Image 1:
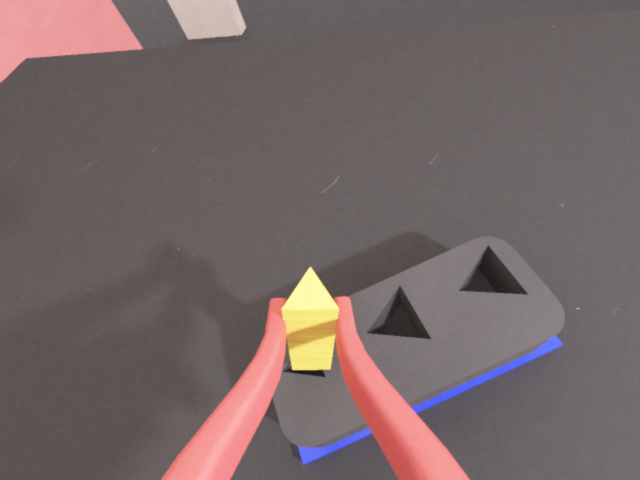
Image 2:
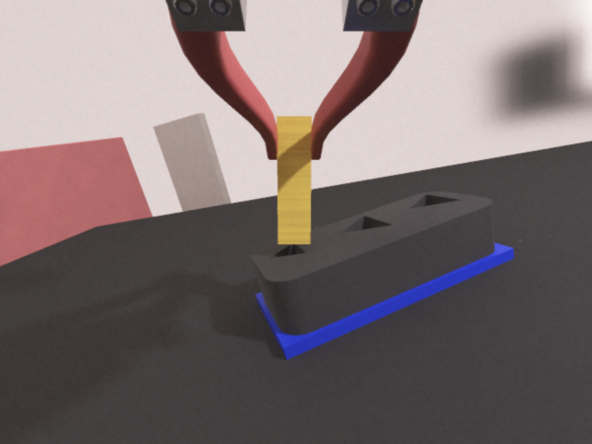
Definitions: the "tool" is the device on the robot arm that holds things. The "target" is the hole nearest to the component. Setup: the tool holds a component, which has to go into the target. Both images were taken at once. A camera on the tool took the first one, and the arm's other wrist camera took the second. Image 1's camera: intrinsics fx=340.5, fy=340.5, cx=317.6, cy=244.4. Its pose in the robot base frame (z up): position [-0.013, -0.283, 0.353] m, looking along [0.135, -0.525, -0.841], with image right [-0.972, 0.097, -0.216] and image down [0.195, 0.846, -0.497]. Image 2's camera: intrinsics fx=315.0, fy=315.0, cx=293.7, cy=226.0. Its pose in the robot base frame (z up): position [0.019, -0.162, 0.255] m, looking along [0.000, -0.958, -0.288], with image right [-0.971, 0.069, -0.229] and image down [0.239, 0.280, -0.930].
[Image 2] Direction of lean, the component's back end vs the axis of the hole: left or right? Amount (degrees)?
14 degrees right
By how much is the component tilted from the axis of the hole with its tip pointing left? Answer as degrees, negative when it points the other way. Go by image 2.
14
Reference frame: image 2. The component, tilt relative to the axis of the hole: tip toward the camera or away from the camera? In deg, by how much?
3 degrees toward
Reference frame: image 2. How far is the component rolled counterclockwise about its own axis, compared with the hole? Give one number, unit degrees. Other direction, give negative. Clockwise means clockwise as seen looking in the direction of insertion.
10
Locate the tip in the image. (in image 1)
(311, 358)
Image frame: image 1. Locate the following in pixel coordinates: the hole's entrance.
(305, 360)
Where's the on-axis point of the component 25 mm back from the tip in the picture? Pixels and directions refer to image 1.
(311, 339)
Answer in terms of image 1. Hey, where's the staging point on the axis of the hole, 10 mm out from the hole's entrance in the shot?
(300, 356)
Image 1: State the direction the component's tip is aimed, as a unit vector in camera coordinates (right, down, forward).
[-0.01, 0.58, 0.82]
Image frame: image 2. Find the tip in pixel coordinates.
(294, 241)
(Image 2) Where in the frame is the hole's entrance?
(289, 251)
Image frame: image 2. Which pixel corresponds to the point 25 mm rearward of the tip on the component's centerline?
(294, 194)
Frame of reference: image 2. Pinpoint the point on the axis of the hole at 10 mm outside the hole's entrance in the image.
(285, 233)
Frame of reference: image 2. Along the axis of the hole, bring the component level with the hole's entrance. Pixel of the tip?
(296, 249)
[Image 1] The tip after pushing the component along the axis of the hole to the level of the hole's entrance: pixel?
(313, 360)
